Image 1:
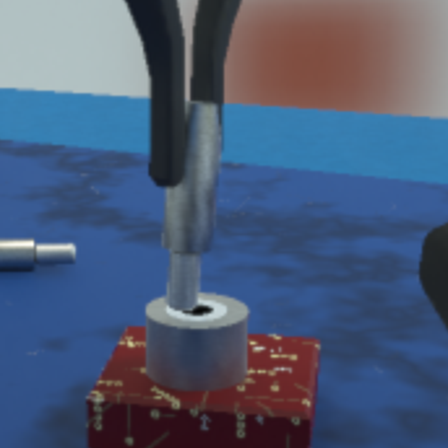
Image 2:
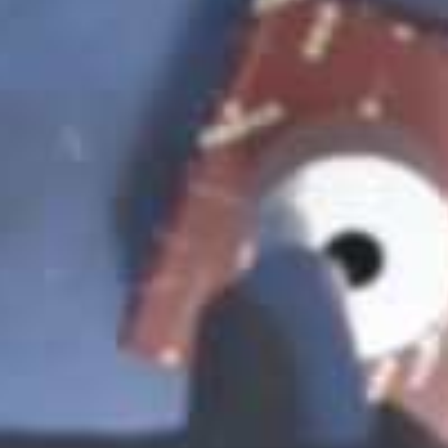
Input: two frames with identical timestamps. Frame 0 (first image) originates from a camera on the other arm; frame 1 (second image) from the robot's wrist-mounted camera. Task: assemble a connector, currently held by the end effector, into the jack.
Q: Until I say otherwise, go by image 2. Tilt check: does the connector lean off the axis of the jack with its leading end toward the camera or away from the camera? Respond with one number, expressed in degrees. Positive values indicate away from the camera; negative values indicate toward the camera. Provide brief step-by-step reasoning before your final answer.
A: If it were straight, the connector would be seen about 22° from end-on
It's seen about 29° from end-on
Its back end leans 29 - 22 = 7° away from the camera, so its leading end points toward the camera
Answer: -7

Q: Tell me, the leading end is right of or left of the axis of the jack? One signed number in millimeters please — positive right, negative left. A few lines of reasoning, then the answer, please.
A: Leading end at x=279, y=226, jack at x=352, y=259
Gap along the axis ≈ 3.0 mm
Pushed straight in, it lands at x=278, y=213
Its miss has a component of 70.5 px left
Scale that way ≈ 11.86 px/mm
Offset = 70.5 / 11.86 = 5.9 mm
Answer: -5.9

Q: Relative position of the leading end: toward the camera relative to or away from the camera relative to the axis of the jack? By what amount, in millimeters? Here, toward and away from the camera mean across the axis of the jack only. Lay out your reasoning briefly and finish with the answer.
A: Image 2: leading end at x=279, y=226, jack at x=352, y=259
Image 1: leading end at x=181, y=308, jack at x=196, y=310
Let g be the gap along the axis, d the offset away from image 2's camera, and s the offset to the right in image 2
s ≈ -5.9 mm
In image 2 it looks -3.4 mm out along the axis: 0.4 g + 0.92 d + 0.04 s = -3.4
In image 1 it looks 0.3 mm out along the axis: 0.94 g + 0.11 d + 0.33 s = 0.3
Solving: g = 2.9 mm, d = -4.7 mm
Answer: 4.7 mm toward

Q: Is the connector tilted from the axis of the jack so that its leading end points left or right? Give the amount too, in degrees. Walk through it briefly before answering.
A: Leading end at x=279, y=226
30 mm back along its center line: x=313, y=435
If it were straight, that would be at x=281, y=397
The difference has a component of 29.0 px right
At about 14.89 px/mm, that's 29.0 / 14.89 = 1.9 mm
Its back end leans asin(1.9 / 30) = 4° that way, so its leading end points left
Answer: 4° left
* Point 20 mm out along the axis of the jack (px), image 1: x=197, y=204
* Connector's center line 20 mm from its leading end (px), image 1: x=191, y=196
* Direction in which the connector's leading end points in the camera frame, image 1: [-0.05, 0.97, 0.23]
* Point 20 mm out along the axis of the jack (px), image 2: x=364, y=366
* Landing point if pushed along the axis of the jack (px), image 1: x=180, y=323
